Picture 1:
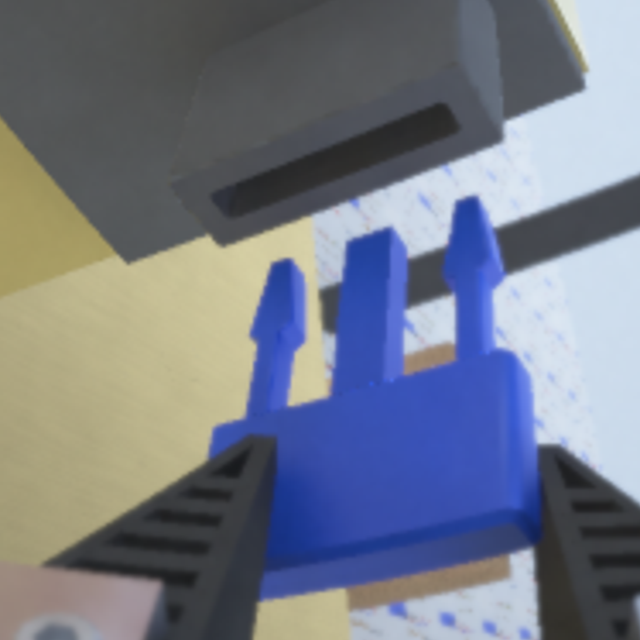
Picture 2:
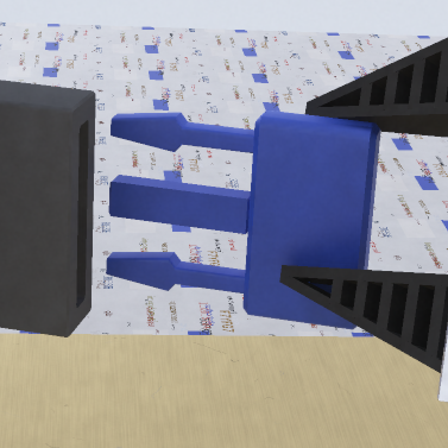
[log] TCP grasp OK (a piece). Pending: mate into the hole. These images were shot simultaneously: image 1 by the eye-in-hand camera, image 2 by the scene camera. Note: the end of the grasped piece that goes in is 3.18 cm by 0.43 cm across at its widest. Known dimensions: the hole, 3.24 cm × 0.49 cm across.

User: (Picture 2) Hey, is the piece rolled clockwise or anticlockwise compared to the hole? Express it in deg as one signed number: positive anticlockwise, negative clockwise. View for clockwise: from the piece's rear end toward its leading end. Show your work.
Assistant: Across its leading end, its midline runs from [109, 271] to [114, 115]
Matched to the hole, that would run from [110, 270] to [114, 116]
So it's rolled about 1° clockwise
=> -1
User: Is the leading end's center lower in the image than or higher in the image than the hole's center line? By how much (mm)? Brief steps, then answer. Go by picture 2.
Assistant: Leading end at [112, 194], hole at [82, 215]
Gap along the axis ≈ 1.3 mm
Pushed straight in, it lands at [104, 194]
Its miss has a component of 24.2 px toward the top of the picture
Scale that way ≈ 5.84 px/mm
Offset = 24.2 / 5.84 = 4.1 mm
=> 4.1 mm higher
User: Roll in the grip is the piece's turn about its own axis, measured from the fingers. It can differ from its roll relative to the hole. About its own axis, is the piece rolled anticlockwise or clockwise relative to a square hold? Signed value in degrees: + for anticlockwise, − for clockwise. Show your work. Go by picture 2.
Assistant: Across its leading end, its midline runs from [109, 271] to [114, 115]
Square in the fingers, that would run from [98, 275] to [125, 115]
So it's rolled about 27° anticlockwise
=> 27
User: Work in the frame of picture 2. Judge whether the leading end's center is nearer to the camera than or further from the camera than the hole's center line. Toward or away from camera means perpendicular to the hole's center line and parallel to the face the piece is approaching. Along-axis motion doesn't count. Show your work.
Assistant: Picture 2: leading end at [112, 194], hole at [82, 215]
Picture 1: leading end at [376, 241], hole at [330, 164]
Let g be the gap along the axis, d the offset away from picture 2's camera, and s the offset downward in picture 2
s ≈ -4.1 mm
In picture 2 it looks 4.6 mm out along the axis: 0.96 g + 0.29 d = 4.6
In picture 1 it looks 8.7 mm out along the axis: 0.64 g + 0.75 d + 0.2 s = 8.7
Solving: g = 1.3 mm, d = 11.6 mm
=> Further
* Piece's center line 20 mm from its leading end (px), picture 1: [368, 366]
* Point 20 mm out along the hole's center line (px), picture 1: [314, 286]
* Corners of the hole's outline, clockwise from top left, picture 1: [206, 194], [444, 100], [463, 131], [228, 221]
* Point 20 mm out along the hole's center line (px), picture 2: [197, 230]
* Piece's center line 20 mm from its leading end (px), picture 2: [223, 209]
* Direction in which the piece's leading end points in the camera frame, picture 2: [-0.97, -0.13, 0.19]
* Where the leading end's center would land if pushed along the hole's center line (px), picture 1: [377, 234]
